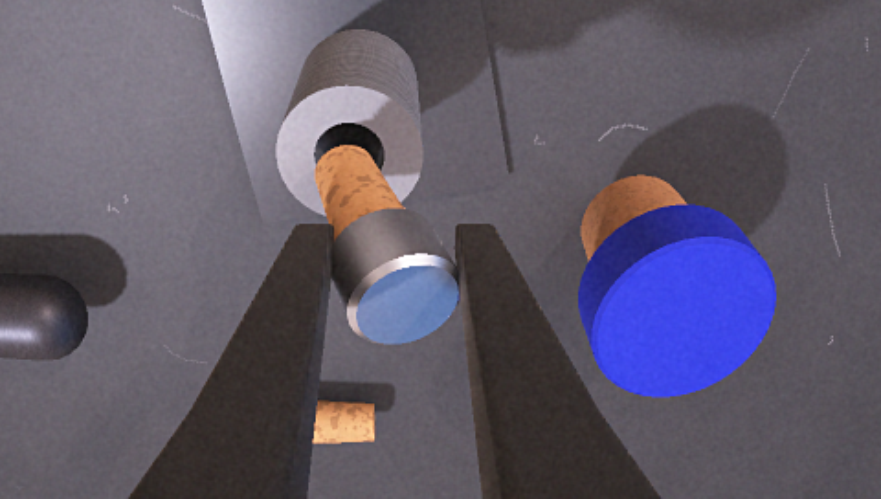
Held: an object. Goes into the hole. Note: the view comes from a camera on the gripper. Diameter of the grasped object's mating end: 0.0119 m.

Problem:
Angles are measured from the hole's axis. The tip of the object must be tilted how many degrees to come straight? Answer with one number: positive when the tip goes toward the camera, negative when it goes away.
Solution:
-7°
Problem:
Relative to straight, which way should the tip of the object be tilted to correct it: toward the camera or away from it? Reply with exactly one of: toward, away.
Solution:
away
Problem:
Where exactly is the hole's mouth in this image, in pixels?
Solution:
[349, 155]
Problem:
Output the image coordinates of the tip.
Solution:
[344, 171]
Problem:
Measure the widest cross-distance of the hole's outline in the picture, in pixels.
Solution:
70 px
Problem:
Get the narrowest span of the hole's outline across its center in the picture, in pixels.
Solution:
64 px
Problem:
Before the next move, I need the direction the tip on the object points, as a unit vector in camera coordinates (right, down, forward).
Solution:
[-0.30, -0.43, 0.85]
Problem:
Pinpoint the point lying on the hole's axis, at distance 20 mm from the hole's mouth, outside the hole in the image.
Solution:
[342, 208]
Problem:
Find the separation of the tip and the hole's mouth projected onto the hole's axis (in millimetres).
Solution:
5.3 mm
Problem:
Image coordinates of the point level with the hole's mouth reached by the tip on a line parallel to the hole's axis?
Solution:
[345, 158]
